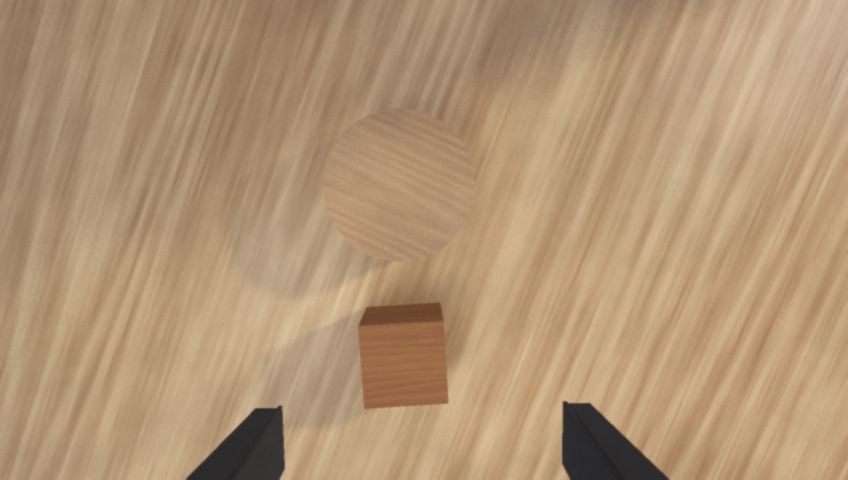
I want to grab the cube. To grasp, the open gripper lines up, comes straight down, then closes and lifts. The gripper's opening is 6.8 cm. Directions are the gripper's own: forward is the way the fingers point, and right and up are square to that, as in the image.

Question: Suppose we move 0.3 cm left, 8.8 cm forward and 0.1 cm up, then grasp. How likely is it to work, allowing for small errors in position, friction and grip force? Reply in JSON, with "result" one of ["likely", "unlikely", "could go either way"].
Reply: {"result": "likely"}

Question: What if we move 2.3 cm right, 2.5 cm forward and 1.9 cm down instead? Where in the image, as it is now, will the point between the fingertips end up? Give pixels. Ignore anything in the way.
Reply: [500, 454]
